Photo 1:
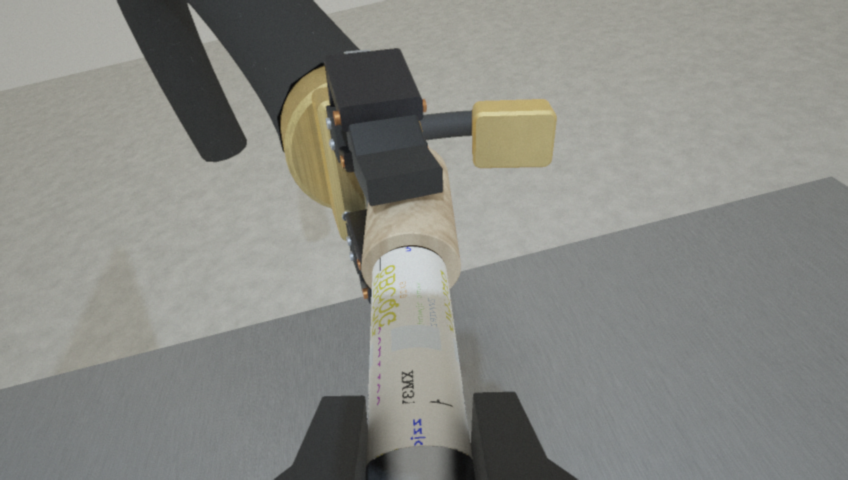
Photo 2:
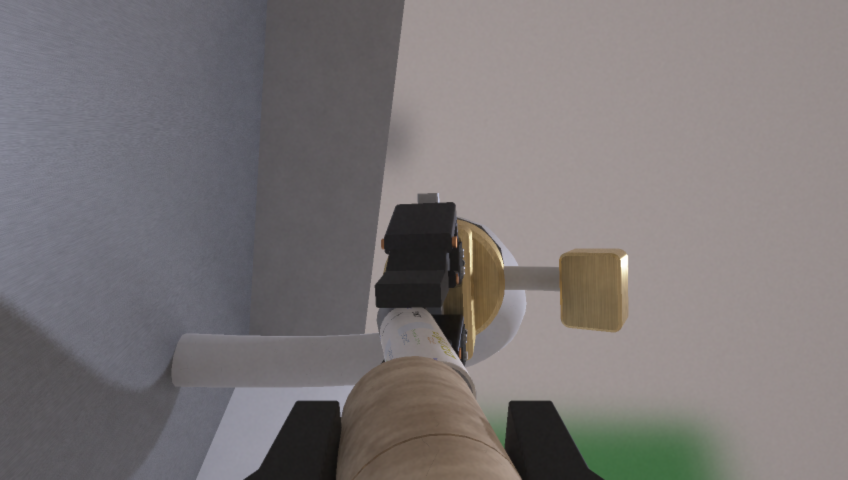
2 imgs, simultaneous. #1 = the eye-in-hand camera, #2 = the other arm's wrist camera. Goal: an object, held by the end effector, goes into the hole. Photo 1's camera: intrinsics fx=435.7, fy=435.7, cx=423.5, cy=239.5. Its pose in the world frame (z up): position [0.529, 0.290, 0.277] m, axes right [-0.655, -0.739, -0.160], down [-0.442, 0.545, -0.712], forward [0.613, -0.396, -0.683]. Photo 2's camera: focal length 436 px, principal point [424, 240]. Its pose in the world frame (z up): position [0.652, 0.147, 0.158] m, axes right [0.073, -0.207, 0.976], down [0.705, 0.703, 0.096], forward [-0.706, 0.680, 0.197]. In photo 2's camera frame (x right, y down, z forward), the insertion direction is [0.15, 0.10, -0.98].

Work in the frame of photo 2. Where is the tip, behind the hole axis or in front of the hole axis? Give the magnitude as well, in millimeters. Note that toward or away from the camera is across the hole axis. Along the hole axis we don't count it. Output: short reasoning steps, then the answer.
Photo 2: tip at [436, 401], hole at [409, 421]
Photo 1: tip at [409, 273], hole at [411, 270]
Let g be the gap along the axis, d the offset away from photo 2's camera, and s the offset to the right in photo 2
s ≈ 7.5 mm
In photo 2 it looks 2.7 mm out along the axis: 0.48 g - 0.87 d + 0.06 s = 2.7
In photo 1 it looks 0.7 mm out along the axis: 0.71 g - 0.16 d - 0.69 s = 0.7
Solving: g = 8.8 mm, d = 2.3 mm
=> Behind, 2.3 mm
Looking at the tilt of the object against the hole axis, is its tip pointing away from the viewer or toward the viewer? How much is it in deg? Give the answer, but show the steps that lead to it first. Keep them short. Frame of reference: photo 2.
Tip at [436, 401]
50 mm back along its center line: [409, 334]
If it were straight, that would be at [412, 337]
The difference has a component of 4.3 px toward the viewer
At about 2.66 px/mm, that's 4.3 / 2.66 = 1.6 mm
Its back end leans asin(1.6 / 50) = 2° that way, so its tip points away from the viewer
=> Away, 2 degrees
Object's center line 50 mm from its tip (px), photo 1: [419, 455]
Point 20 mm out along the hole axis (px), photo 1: [412, 321]
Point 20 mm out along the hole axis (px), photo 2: [401, 384]
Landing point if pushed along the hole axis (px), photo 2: [443, 419]
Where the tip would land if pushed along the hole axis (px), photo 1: [409, 252]
